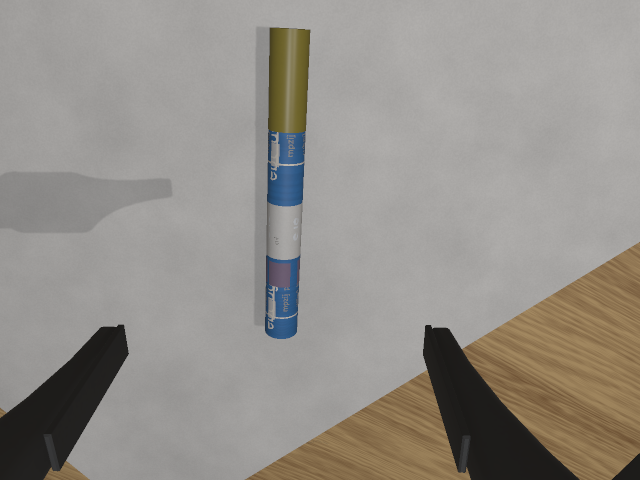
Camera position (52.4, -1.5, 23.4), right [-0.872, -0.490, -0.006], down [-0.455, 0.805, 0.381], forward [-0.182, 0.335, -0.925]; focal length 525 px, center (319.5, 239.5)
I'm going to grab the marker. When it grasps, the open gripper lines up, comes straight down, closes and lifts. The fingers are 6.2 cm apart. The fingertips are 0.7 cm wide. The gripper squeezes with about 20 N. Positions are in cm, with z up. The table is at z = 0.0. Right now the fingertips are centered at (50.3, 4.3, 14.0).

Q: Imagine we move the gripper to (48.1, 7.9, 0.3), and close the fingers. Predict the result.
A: It's held firmly, and lifts cleanly.

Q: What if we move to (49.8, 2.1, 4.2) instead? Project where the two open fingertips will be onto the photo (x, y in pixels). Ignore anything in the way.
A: (252, 152) and (420, 152)

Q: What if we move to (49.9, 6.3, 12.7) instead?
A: (130, 375) and (383, 376)
